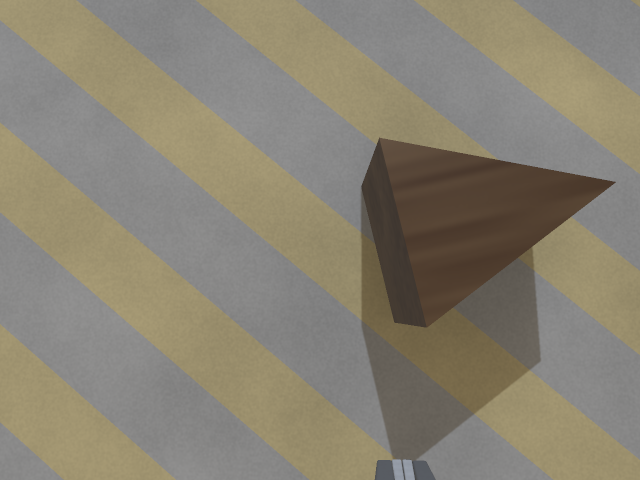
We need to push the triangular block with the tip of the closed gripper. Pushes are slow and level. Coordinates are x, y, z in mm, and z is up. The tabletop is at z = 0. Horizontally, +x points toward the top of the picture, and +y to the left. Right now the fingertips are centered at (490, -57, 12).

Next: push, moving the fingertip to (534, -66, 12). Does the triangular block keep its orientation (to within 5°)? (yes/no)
no
